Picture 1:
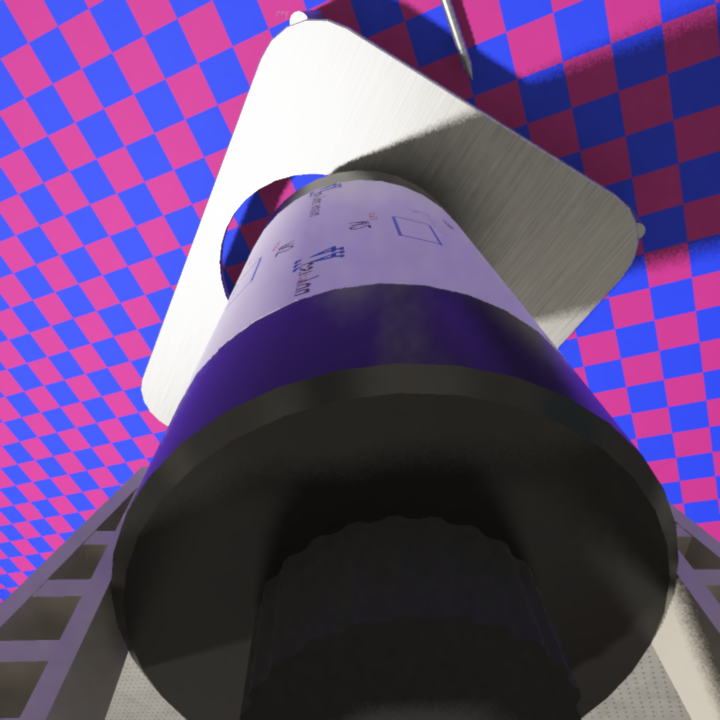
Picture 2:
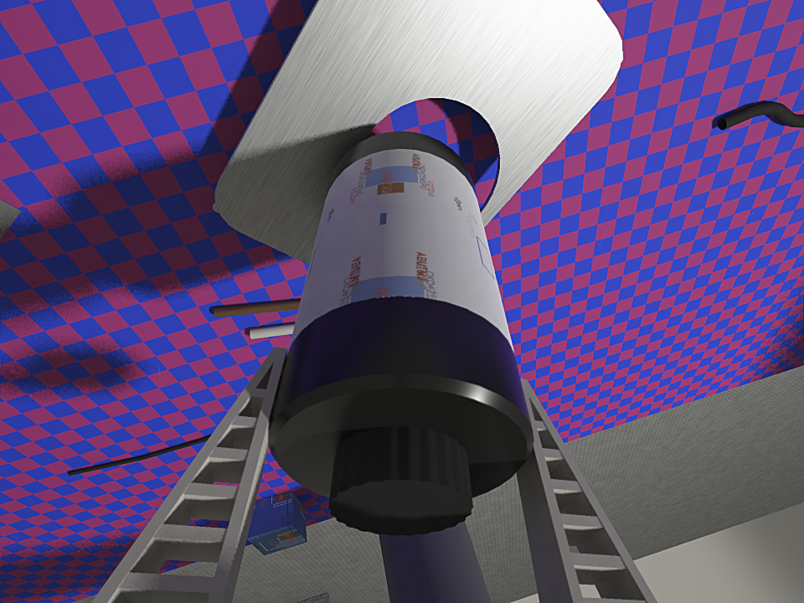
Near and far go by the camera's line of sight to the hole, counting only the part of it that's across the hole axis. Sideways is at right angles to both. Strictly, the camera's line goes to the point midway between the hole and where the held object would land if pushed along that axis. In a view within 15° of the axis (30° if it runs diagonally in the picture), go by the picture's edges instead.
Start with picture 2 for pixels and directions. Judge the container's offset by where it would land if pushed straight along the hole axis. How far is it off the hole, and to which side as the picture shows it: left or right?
16 mm to the left

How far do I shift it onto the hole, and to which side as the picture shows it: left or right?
16 mm to the right

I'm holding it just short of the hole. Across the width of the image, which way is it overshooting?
To the left.

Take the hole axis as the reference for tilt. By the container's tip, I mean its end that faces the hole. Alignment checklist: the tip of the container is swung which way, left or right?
right

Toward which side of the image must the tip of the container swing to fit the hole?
Left
